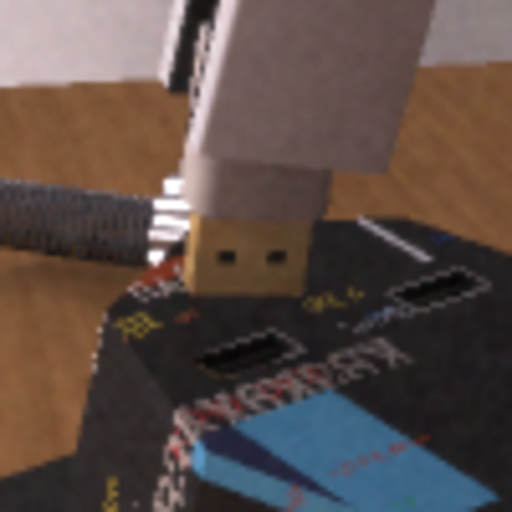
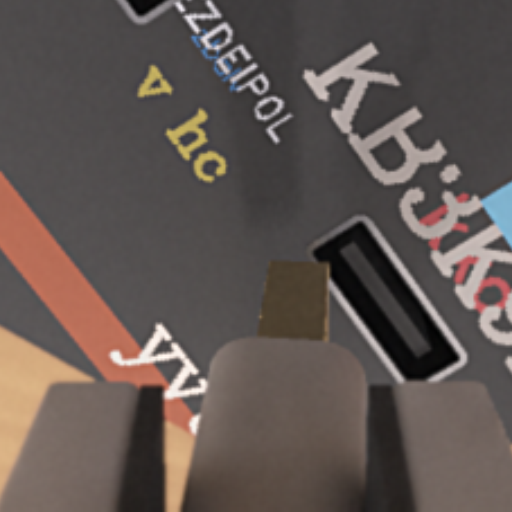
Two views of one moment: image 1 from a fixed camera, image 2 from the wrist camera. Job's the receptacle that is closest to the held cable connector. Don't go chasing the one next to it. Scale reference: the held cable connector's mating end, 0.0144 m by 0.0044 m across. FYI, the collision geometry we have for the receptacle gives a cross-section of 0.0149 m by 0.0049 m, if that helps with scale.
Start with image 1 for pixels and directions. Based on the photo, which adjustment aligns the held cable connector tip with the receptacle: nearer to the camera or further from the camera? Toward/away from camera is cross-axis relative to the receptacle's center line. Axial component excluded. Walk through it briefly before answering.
Image 1: leading end at x=242, y=289, receptacle at x=247, y=354
Image 2: leading end at x=298, y=343, receptacle at x=387, y=305
Let g be the gap along the axis, d the offset away from image 1's camera, and s the offset to the right in image 1
s ≈ -2.5 mm
In image 1 it looks 7.7 mm out along the axis: 0.88 g + 0.47 d = 7.7
In image 2 it looks -7.1 mm across the axis (right is positive): -0.85 d + 0.52 s = -7.1
Solving: g = 5.1 mm, d = 6.8 mm
Final answer: nearer
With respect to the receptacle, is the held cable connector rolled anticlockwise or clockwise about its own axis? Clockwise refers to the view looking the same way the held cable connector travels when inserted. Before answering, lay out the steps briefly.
Across its leading end, its midline runs from x=186, y=288 to x=298, y=290
Matched to the receptacle, that would run from x=202, y=301 to x=280, y=277
So it's rolled about 34° clockwise
Final answer: clockwise
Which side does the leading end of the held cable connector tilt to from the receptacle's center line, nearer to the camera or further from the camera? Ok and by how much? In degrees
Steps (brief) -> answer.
Leading end at x=242, y=289
10 mm back along its center line: x=251, y=214
If it were straight, that would be at x=258, y=218
The difference has a component of 2.5 px further from the camera
At about 3.48 px/mm, that's 2.5 / 3.48 = 0.7 mm
Its tail end leans asin(0.7 / 10) = 4° that way, so its leading end points nearer to the camera
Final answer: 4 degrees nearer
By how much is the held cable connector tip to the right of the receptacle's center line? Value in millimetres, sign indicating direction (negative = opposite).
-2.5
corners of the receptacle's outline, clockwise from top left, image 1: x=192, y=359, x=273, y=331, x=302, y=350, x=220, y=377
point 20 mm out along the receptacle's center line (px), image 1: x=281, y=210
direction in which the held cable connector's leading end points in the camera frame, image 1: [-0.11, 0.93, 0.34]
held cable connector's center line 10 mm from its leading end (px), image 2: x=288, y=437
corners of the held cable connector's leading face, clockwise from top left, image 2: x=269, y=258, x=329, y=261, x=326, y=425, x=269, y=422
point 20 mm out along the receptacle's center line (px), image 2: x=425, y=479
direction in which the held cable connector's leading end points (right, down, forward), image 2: [0.09, -0.29, 0.95]
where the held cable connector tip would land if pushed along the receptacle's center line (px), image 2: x=296, y=307
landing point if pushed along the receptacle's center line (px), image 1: x=234, y=324
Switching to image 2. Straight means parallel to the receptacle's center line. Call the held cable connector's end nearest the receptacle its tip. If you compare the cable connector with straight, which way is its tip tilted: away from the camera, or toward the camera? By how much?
Toward the camera, 3 degrees
